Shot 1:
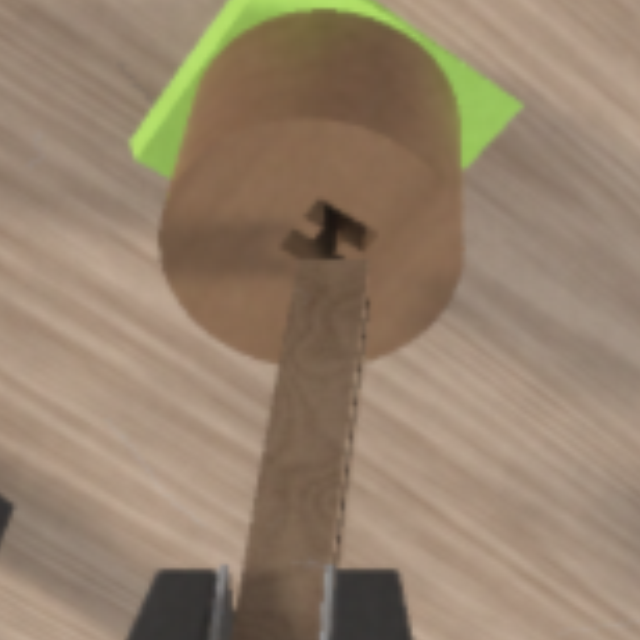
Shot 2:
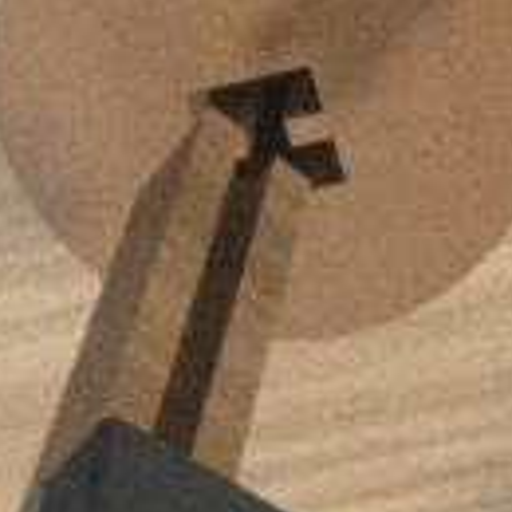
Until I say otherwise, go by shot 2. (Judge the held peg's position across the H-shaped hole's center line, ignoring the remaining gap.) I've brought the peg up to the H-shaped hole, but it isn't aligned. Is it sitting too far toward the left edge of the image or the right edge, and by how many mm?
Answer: The left edge, 2.2 mm
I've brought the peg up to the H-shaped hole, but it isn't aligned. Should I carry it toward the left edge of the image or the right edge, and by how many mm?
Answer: The right edge, 2.2 mm
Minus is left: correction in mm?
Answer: 2.2 mm
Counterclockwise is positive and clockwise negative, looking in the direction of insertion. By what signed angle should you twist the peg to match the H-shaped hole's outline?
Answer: -36°
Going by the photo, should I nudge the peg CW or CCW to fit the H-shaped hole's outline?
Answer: Nudge it 36° CW.
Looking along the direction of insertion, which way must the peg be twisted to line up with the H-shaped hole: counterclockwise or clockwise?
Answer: clockwise
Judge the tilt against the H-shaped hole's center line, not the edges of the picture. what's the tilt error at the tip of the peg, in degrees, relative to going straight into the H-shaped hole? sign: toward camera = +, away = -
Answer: -3°
